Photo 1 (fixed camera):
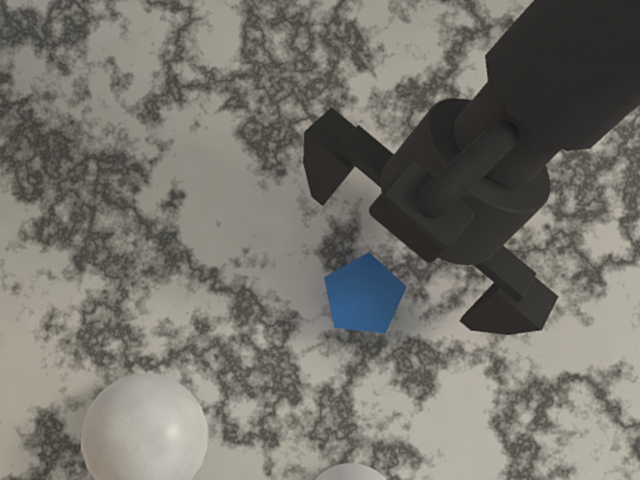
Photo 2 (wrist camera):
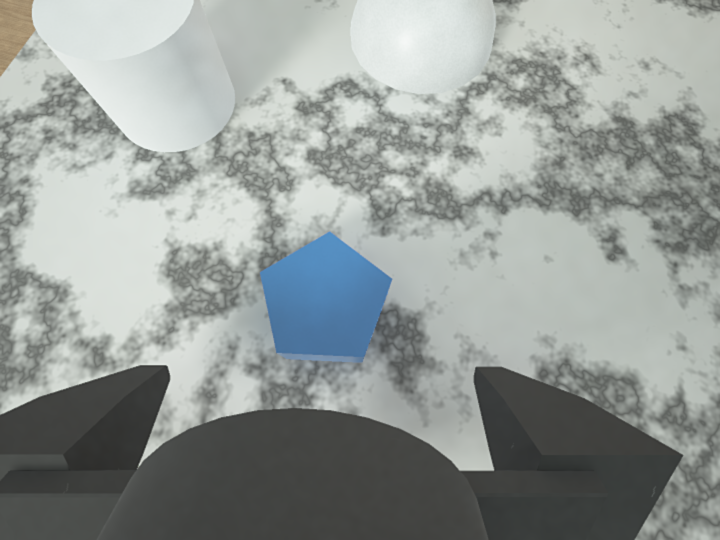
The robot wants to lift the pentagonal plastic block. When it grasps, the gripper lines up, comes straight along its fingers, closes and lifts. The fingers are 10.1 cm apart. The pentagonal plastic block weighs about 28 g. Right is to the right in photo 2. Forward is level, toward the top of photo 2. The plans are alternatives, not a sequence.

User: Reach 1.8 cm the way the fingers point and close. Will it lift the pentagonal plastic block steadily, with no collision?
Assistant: Yes

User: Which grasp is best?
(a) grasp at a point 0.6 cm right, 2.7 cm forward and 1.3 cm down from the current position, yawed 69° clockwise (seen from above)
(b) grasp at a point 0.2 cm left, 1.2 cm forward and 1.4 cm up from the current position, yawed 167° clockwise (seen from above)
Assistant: (a)

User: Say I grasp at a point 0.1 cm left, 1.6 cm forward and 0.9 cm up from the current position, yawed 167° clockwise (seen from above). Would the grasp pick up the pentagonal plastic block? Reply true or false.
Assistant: false

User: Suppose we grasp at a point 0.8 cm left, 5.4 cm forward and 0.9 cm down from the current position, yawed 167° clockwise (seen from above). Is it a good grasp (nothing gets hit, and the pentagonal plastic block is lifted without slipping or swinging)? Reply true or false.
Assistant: false

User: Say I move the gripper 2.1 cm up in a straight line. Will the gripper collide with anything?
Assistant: No.

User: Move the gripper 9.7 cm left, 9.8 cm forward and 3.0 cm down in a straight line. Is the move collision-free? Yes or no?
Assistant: No

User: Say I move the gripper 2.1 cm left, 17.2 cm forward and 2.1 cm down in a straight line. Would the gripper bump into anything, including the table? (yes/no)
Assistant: yes

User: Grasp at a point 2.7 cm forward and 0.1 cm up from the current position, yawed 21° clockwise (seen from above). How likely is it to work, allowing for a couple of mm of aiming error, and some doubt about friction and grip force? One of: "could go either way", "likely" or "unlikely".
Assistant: could go either way
